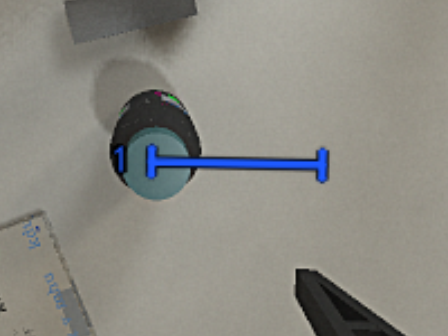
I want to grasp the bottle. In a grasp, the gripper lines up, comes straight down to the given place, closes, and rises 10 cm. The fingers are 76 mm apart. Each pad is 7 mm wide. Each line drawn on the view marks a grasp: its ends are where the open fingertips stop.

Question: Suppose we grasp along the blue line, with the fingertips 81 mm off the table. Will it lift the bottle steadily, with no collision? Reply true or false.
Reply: false
